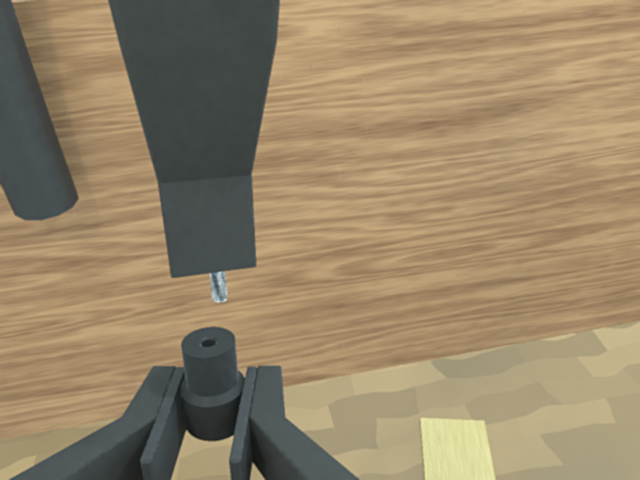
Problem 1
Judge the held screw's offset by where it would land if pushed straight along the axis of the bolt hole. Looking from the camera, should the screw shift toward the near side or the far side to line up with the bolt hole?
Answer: Far side
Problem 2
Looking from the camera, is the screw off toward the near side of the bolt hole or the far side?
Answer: Near side
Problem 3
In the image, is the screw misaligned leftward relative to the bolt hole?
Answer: No
